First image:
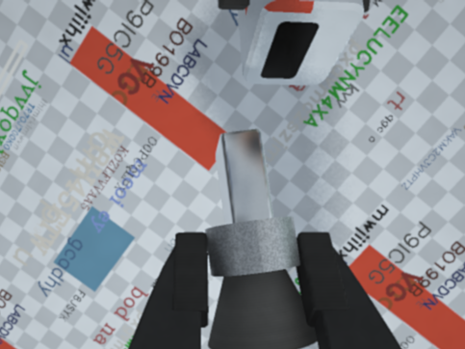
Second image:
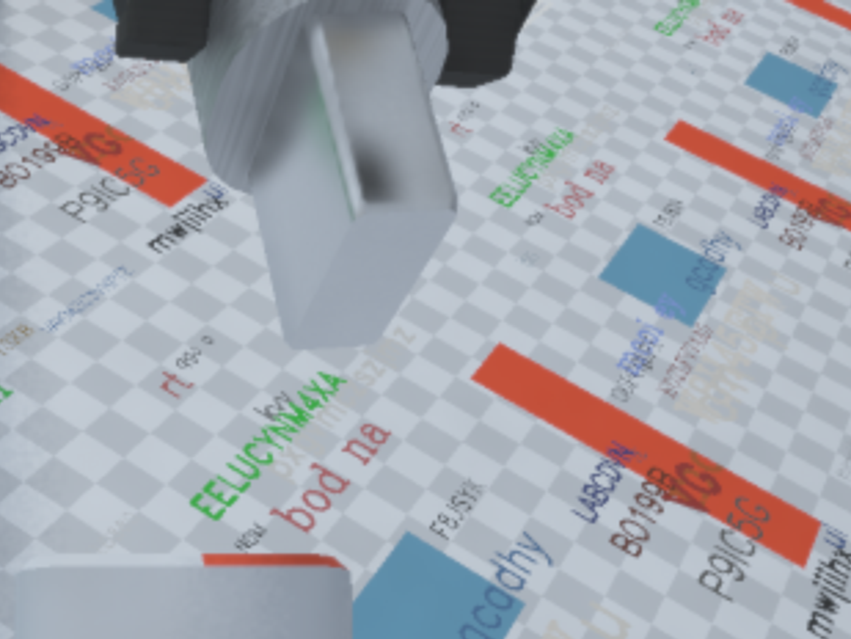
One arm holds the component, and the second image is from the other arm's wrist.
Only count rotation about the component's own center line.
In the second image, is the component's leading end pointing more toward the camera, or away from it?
toward
